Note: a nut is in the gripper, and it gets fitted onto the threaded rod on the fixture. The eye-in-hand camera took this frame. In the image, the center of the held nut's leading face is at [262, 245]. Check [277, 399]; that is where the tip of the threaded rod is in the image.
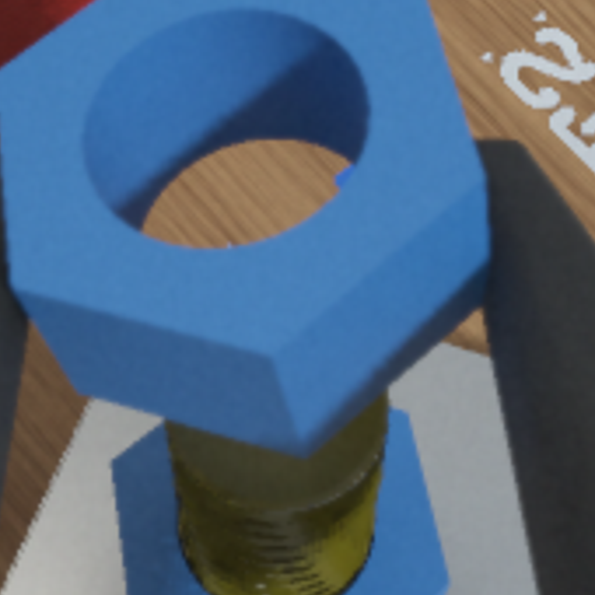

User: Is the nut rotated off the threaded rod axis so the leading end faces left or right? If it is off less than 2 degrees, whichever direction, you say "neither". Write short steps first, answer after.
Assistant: Leading end at [262, 245]
20 mm back along its center line: [225, 124]
If it were straight, that would be at [261, 124]
The difference has a component of 36.1 px left
At about 11.95 px/mm, that's 36.1 / 11.95 = 3.0 mm
Its tail end leans asin(3.0 / 20) = 9° that way, so its leading end points right
So: Right
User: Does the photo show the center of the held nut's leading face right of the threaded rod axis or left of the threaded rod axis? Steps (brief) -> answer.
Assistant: Leading end at [262, 245], threaded rod at [277, 399]
Gap along the axis ≈ 17.3 mm
Pushed straight on, it lands at [263, 327]
Its miss has a component of 13.8 px left
Scale that way ≈ 9.65 px/mm
Offset = 13.8 / 9.65 = 1.4 mm
So: Left
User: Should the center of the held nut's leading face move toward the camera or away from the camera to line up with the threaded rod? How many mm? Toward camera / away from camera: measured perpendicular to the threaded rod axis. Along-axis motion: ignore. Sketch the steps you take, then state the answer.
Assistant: Leading end at [262, 245], threaded rod at [277, 399]
Gap along the axis ≈ 17.3 mm
Pushed straight on, it lands at [263, 327]
Its miss has a component of 71.4 px away from the camera
Scale that way ≈ 8.81 px/mm
Offset = 71.4 / 8.81 = 8.1 mm
So: 8.1 mm toward
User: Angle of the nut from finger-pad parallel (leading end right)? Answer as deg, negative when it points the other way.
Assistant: 9
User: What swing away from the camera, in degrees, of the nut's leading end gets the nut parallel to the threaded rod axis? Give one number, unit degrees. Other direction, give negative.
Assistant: 1
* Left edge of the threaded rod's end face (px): [170, 398]
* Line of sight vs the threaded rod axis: 24 degrees
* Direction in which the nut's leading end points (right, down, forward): [0.17, 0.56, 0.81]
